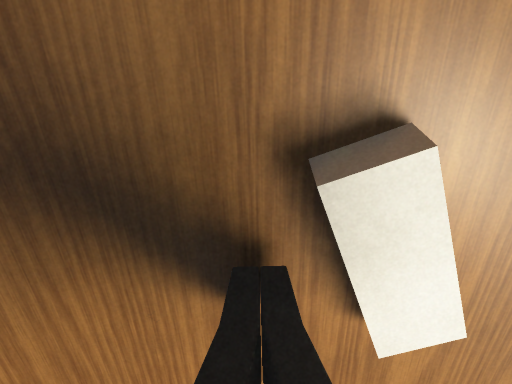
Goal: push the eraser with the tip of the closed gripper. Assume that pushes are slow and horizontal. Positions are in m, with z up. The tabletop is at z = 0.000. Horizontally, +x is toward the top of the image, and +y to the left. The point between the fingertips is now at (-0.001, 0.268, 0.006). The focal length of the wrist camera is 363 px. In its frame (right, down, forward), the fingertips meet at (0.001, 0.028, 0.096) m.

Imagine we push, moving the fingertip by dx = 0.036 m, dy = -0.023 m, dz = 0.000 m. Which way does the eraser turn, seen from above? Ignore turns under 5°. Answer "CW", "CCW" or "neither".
CW

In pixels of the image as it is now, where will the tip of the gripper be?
(366, 178)
